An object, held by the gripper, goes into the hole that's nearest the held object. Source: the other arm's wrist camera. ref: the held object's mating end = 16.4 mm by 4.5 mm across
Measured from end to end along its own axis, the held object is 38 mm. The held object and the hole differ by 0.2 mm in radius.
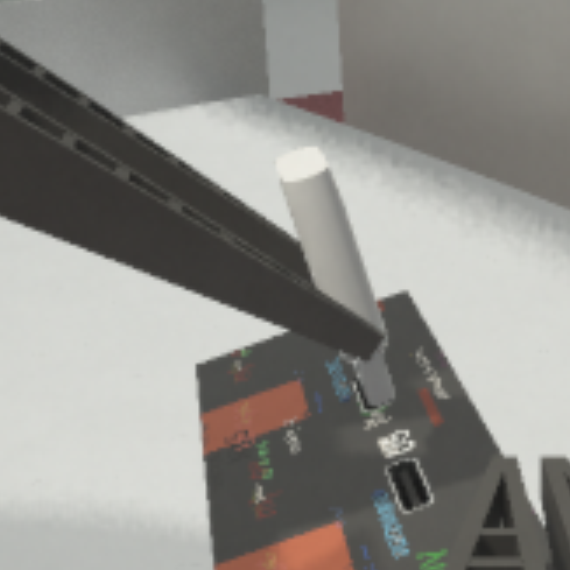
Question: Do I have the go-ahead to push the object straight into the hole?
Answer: Yes. It's lined up and straight, so guide it straight in.
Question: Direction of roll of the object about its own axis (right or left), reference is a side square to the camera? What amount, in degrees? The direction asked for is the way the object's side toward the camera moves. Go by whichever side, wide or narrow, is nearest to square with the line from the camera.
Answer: Right, 2°
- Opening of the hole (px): [408, 484]
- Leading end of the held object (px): [375, 384]
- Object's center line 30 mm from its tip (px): [317, 213]
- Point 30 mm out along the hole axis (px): [355, 325]
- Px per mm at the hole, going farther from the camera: 2.9
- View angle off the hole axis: 61°
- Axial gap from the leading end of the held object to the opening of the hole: 0.0195 m
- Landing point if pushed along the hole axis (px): [409, 484]
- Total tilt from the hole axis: 0°
